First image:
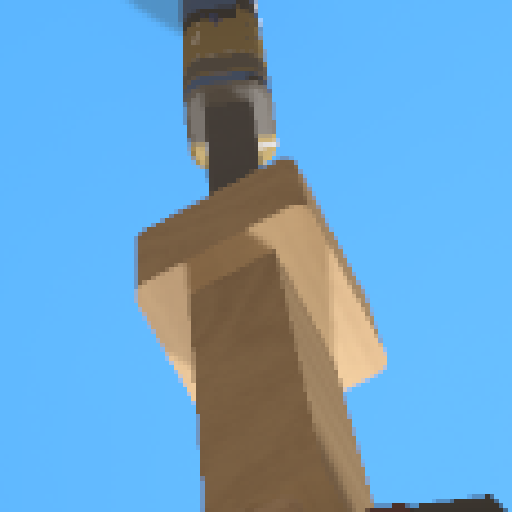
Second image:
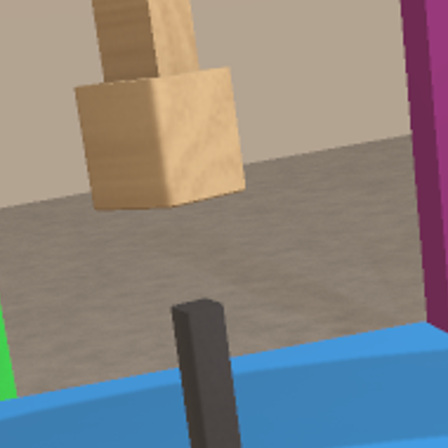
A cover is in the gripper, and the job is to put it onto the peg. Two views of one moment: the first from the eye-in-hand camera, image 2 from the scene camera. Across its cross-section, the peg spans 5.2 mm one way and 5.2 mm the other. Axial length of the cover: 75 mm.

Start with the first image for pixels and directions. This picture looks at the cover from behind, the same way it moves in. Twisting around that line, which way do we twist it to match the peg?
Clockwise.
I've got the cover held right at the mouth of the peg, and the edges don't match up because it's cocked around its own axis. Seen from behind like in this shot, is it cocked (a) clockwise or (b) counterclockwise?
b
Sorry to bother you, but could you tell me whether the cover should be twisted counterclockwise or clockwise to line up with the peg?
Clockwise
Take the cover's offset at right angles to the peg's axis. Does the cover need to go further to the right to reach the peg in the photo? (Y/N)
N
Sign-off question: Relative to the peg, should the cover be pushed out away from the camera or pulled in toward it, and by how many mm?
Out away from the camera, 5.3 mm
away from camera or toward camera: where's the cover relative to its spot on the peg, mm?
toward camera, 5.3 mm
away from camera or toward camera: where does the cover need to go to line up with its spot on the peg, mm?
away from camera, 5.3 mm
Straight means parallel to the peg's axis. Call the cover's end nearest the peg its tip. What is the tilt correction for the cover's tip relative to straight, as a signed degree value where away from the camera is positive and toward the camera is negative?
-3.9°
